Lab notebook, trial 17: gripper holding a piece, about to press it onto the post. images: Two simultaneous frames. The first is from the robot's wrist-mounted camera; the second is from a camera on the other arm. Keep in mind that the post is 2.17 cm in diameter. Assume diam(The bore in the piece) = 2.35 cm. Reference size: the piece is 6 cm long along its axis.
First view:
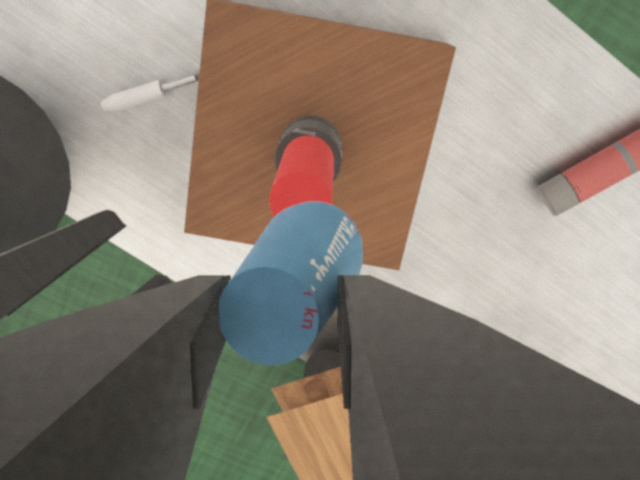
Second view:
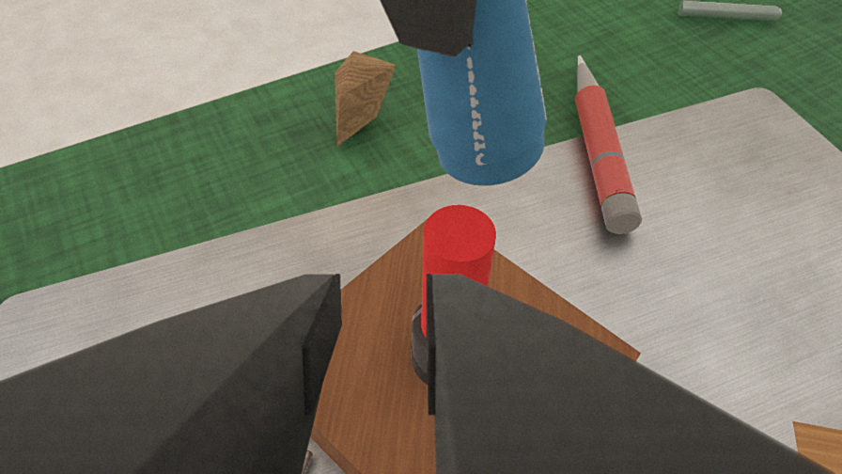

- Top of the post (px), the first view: [300, 201]
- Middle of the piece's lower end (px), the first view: [315, 247]
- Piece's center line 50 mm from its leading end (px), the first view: [278, 301]
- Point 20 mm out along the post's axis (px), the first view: [297, 222]
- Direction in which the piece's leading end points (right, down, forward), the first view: [0.15, -0.22, 0.96]
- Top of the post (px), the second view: [459, 232]
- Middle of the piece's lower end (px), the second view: [490, 146]
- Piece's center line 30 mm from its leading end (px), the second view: [475, 52]
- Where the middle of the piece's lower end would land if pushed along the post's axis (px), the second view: [480, 223]
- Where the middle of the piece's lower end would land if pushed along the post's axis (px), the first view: [319, 211]
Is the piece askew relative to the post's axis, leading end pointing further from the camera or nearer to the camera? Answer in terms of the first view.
Further
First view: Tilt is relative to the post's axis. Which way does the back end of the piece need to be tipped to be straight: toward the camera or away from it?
The back end needs to be tipped away from the camera.
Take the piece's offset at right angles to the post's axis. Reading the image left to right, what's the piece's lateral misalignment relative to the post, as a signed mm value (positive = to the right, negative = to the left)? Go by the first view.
+6.7 mm
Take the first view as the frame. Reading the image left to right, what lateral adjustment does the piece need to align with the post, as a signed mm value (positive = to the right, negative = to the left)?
-6.7 mm
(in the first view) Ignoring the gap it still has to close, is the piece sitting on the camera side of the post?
No
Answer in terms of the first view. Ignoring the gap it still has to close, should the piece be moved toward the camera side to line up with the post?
Yes
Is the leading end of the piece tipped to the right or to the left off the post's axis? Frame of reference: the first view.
Right
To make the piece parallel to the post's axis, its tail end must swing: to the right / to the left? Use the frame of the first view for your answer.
Right
